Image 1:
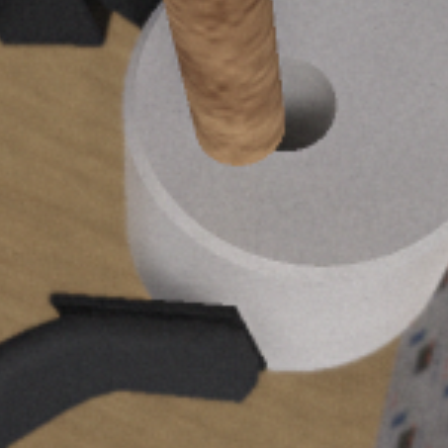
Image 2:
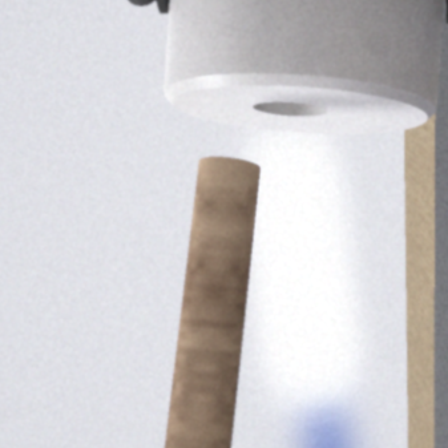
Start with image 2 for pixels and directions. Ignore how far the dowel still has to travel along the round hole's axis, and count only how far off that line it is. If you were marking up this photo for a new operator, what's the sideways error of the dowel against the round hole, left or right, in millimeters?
Left, 8.5 mm
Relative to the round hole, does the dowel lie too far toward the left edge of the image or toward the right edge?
It lies too far toward the left edge.
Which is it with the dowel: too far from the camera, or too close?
Too close to the camera, 3.5 mm.
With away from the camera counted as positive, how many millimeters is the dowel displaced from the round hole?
-3.5 mm
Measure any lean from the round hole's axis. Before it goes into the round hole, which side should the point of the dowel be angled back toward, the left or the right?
It should be angled back toward the left.
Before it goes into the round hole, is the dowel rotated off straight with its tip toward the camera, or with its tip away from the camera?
It's rotated with its tip away from the camera.
